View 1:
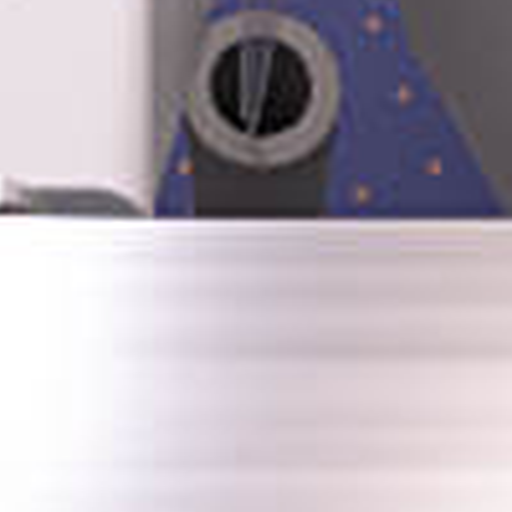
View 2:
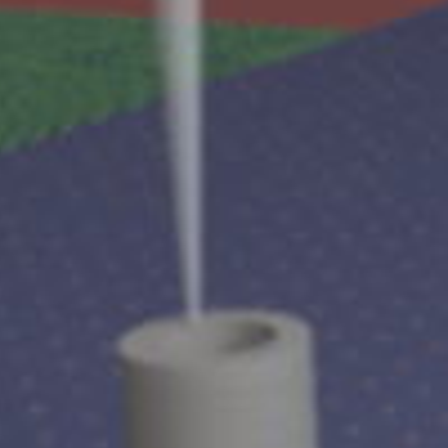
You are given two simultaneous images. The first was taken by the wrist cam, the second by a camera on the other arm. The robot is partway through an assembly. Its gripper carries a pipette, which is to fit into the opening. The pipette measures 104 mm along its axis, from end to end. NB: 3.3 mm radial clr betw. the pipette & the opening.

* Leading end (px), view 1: [249, 130]
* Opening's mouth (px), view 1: [260, 85]
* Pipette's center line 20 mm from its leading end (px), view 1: [257, 50]
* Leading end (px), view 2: [193, 322]
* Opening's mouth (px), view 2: [214, 338]
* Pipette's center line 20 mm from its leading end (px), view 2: [183, 138]
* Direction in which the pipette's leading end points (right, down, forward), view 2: [0.02, 0.97, 0.23]
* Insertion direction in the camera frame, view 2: [0.04, 0.99, 0.14]
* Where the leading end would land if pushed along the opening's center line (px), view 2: [193, 324]
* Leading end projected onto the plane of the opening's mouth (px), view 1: [249, 131]
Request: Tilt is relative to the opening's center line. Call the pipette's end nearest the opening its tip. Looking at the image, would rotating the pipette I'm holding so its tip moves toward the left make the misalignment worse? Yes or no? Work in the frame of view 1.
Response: Yes
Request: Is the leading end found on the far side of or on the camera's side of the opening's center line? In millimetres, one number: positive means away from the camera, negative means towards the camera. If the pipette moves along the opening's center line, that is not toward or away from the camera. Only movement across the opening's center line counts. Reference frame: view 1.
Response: -6
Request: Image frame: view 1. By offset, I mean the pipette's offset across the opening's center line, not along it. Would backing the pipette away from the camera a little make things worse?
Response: No
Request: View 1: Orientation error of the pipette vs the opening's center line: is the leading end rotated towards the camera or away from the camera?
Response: Towards
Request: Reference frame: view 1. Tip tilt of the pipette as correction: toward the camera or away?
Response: As correction, the tip should be tilted 5° away from the camera.
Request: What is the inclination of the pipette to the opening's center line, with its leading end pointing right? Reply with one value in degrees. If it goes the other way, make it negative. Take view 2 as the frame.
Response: -1
